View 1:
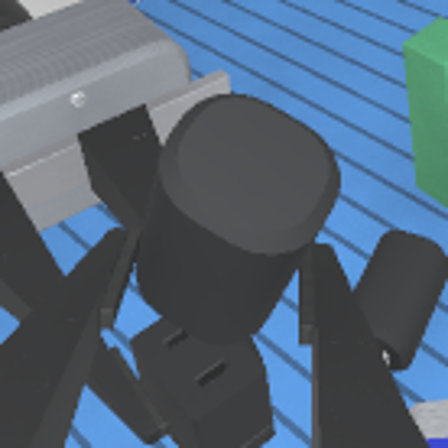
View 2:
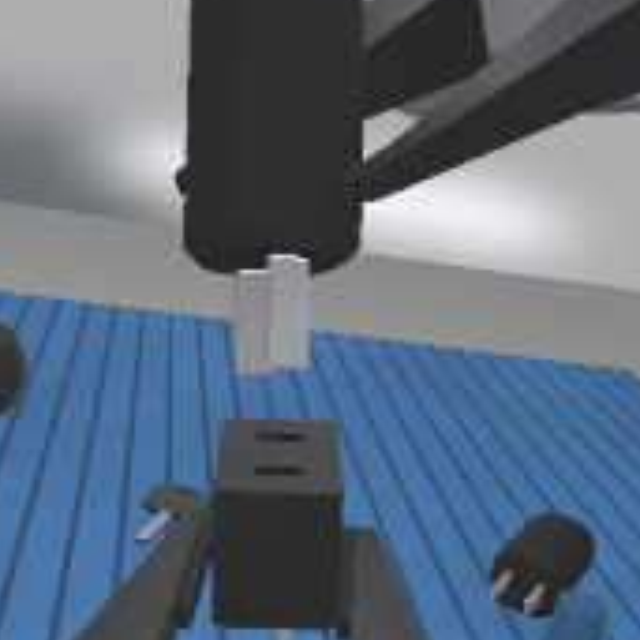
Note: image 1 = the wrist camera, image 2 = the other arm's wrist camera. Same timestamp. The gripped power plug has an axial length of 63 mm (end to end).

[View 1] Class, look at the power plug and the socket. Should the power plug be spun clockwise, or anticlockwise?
clockwise
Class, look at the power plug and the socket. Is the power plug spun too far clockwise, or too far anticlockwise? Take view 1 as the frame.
anticlockwise
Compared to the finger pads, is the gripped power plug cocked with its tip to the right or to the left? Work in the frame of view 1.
Left
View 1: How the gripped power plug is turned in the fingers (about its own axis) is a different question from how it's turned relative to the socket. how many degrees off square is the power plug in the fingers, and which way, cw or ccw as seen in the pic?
24° cw
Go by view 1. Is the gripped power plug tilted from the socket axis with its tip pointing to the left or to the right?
Left
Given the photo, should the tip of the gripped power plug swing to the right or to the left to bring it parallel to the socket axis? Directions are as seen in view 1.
Right
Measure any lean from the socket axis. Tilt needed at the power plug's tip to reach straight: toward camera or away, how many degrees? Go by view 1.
Toward, 23°
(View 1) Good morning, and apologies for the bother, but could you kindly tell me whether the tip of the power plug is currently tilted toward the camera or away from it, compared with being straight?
Away
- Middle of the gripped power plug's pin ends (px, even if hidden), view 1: (196, 307)
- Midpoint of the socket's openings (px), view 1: (196, 354)
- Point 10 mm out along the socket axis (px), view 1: (190, 323)
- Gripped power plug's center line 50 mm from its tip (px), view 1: (238, 200)
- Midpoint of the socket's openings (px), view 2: (279, 453)
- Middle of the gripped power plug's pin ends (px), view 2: (269, 371)
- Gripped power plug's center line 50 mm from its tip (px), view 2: (275, 60)
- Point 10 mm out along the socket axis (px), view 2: (281, 394)
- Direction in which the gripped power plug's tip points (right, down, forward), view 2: [-0.01, 0.99, -0.12]
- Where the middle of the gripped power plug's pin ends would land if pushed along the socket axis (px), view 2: (266, 452)
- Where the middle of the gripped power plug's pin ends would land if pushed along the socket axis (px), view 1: (204, 349)
